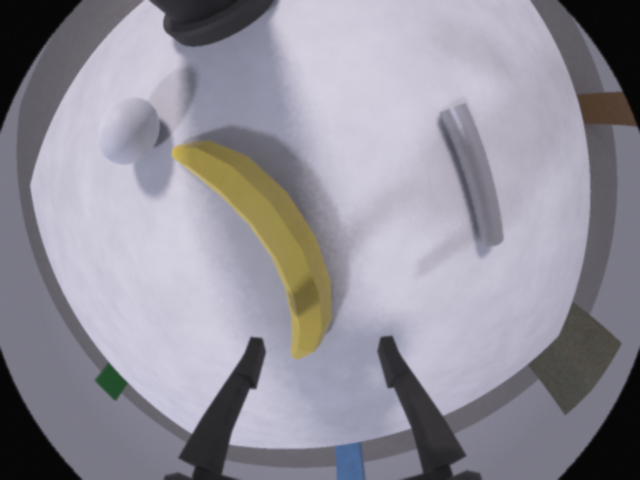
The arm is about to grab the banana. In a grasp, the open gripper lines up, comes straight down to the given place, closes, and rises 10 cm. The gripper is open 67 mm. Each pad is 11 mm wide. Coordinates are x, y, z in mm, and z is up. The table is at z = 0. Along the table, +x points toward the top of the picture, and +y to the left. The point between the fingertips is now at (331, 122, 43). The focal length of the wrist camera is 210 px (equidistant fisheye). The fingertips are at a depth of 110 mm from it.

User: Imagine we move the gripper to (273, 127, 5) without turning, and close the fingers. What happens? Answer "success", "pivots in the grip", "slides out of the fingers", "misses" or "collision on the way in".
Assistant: slides out of the fingers
